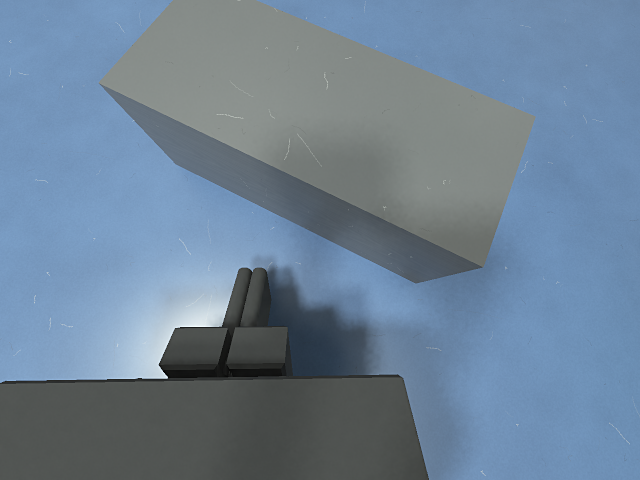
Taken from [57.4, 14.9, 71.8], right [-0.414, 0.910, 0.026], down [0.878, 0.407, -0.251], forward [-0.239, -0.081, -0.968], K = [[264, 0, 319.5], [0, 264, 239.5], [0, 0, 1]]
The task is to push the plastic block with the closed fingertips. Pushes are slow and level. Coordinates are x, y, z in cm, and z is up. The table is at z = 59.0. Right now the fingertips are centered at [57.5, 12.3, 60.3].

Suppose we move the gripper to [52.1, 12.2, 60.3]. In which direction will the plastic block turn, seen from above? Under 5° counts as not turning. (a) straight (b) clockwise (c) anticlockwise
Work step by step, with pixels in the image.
The push goes from [256, 284] to [307, 180].
In the image, it goes mostly up.
The center of mass is at [317, 145]. Projected to the push's height, it's at [316, 162].
The push's line passes through the center of mass.
Pushing up, through the center of mass, slides it with almost no turn.
Answer: a
